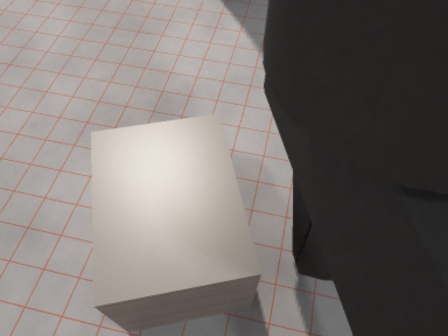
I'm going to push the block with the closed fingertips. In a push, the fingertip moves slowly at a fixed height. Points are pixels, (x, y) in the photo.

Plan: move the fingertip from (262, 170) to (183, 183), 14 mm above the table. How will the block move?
It slides, and turns counterclockwise by about 15° (seen from above).
